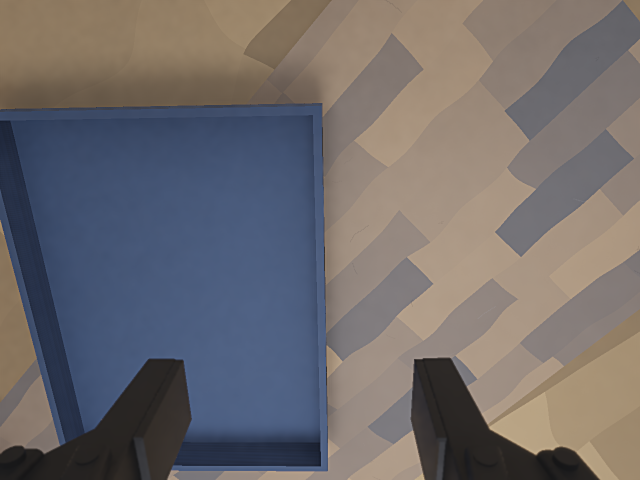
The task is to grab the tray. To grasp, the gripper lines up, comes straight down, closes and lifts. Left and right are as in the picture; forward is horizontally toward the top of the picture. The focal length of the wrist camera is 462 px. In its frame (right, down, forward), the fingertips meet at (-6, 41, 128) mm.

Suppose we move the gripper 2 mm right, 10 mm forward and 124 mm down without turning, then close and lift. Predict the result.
It's held firmly, and lifts cleanly.

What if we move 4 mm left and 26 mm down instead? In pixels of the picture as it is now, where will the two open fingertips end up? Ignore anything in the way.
(198, 339) and (386, 338)

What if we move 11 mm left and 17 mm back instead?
(156, 438) and (369, 438)
